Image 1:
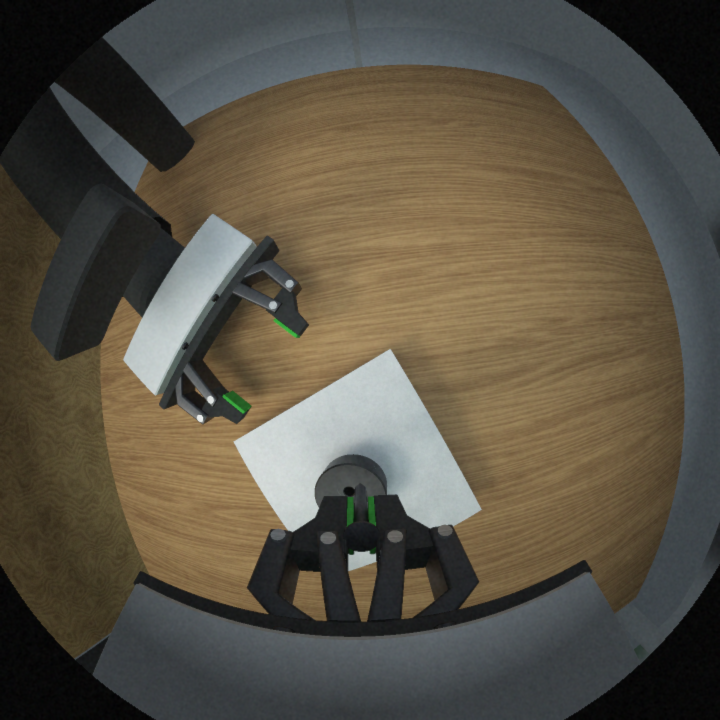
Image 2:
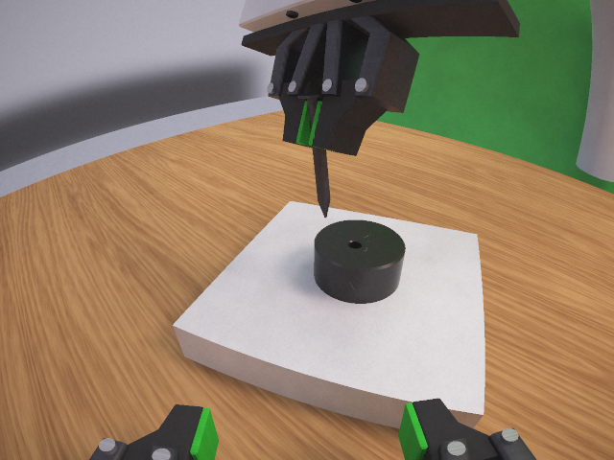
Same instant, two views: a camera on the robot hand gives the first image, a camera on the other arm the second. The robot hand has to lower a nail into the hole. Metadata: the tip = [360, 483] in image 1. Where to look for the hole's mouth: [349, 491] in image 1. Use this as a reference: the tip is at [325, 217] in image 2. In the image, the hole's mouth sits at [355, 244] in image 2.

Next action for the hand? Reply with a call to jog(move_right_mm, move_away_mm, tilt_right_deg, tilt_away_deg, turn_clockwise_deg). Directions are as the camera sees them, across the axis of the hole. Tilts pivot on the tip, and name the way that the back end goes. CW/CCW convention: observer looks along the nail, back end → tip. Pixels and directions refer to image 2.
jog(12.9, 2.3, 6, -3, 0)
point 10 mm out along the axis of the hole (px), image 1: [346, 499]
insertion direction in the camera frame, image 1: [0.10, 0.09, 0.99]
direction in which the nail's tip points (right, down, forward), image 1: [-0.01, 0.12, 0.99]
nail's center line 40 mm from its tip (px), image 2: [316, 119]
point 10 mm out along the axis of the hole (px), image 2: [356, 224]
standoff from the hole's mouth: 13.6 mm
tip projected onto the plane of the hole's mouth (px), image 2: [324, 245]
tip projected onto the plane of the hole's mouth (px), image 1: [362, 474]
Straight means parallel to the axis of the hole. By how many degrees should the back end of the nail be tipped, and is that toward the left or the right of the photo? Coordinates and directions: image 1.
5°, toward the left.
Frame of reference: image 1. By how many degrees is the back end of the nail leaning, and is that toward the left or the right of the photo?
5°, toward the right.
